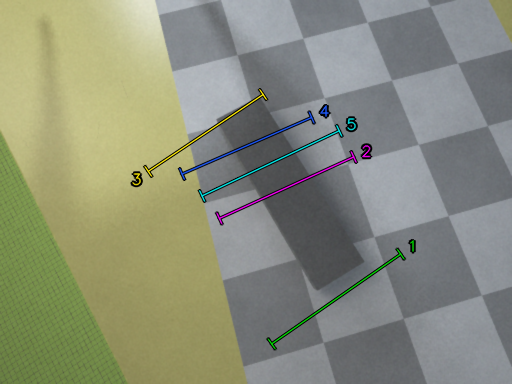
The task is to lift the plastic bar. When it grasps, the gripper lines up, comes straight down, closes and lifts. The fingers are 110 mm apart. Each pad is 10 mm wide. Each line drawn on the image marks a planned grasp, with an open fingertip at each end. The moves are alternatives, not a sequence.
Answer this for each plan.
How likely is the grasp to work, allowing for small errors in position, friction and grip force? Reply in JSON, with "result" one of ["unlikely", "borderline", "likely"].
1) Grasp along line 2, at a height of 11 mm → {"result": "likely"}
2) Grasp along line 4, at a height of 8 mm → {"result": "likely"}
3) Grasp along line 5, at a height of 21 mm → {"result": "unlikely"}
